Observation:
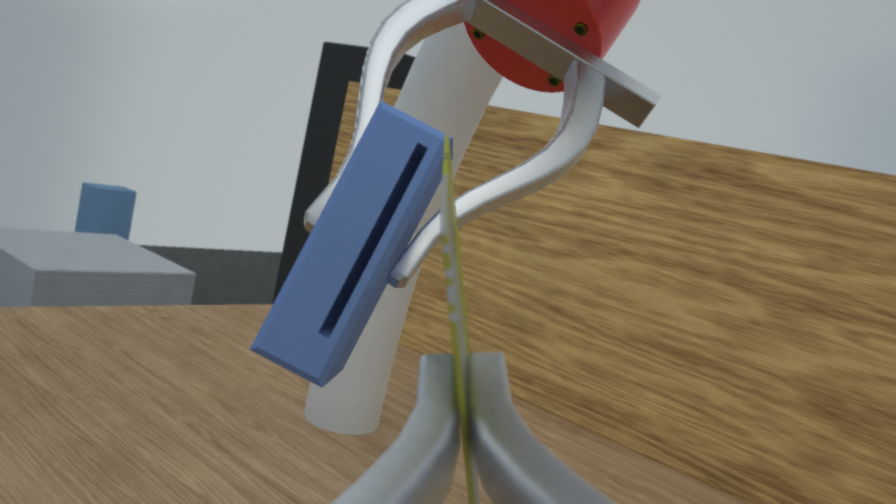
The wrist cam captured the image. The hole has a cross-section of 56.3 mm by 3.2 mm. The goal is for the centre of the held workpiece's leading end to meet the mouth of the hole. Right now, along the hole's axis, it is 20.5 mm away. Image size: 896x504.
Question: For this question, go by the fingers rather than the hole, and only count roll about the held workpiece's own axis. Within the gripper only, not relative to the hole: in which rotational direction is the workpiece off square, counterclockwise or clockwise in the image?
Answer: Counterclockwise

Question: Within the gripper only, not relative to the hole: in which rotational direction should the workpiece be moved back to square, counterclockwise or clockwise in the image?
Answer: Clockwise

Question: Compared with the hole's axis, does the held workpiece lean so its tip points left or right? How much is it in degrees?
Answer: 0°

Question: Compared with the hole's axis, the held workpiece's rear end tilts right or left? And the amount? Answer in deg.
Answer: 0°

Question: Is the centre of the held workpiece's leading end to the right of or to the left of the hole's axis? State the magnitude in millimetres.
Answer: Right, 22.1 mm

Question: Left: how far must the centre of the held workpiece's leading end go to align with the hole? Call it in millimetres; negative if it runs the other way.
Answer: 22.1

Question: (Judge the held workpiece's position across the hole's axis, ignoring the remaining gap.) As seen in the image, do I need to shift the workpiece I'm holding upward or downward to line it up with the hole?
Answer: upward

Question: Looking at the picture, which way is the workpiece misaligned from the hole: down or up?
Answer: Down

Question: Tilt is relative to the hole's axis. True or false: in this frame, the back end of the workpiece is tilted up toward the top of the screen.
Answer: False

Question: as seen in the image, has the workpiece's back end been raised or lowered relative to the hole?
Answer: it's been lowered.

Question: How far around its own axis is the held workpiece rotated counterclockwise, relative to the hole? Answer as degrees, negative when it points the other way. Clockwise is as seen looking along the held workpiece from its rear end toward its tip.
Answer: 33
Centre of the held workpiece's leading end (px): (458, 249)
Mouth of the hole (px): (373, 240)
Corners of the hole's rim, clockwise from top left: (417, 142), (428, 147), (328, 338), (318, 332)
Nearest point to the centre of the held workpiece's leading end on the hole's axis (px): (364, 236)
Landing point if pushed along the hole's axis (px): (457, 251)
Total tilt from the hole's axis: 17°
